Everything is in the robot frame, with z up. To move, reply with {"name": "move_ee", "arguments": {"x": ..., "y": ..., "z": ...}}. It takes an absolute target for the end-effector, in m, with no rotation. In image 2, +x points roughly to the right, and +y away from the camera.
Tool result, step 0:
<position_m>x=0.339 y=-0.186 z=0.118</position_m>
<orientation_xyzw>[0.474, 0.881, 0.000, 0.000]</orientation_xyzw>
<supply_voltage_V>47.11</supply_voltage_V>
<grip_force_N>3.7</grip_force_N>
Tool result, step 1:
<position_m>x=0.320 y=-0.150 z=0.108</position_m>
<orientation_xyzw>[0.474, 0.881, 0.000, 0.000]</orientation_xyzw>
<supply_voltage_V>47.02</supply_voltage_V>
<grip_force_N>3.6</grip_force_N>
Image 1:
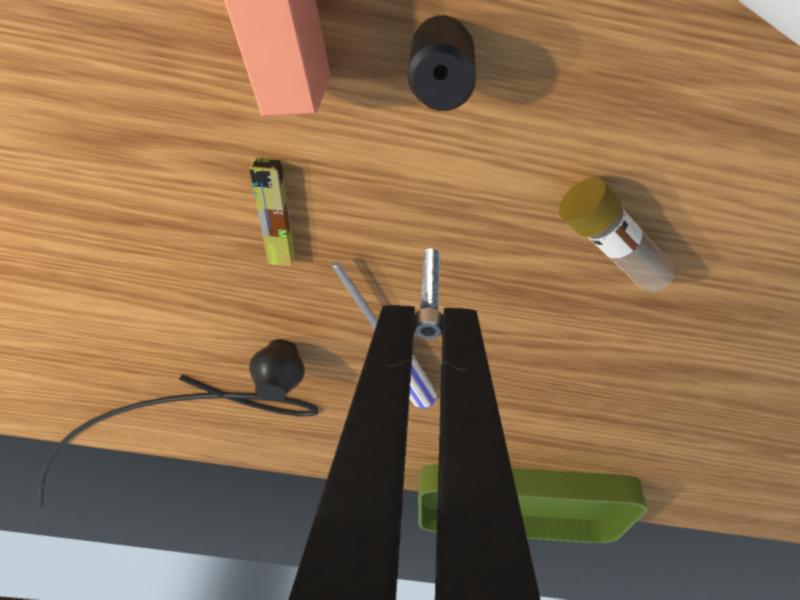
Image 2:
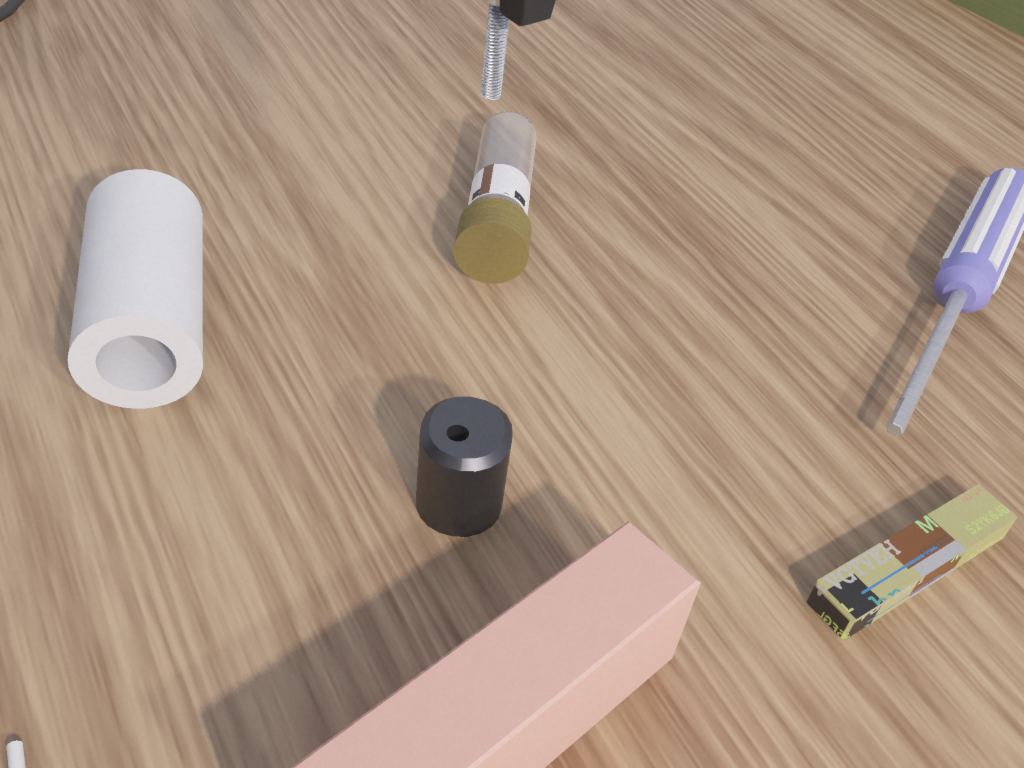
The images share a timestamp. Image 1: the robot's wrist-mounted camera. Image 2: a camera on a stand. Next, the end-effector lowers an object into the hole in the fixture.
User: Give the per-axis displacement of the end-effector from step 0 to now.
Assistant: x=-0.019 y=0.036 z=-0.010
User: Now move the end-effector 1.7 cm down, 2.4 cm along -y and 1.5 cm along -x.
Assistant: {"name": "move_ee", "arguments": {"x": 0.305, "y": -0.174, "z": 0.091}}
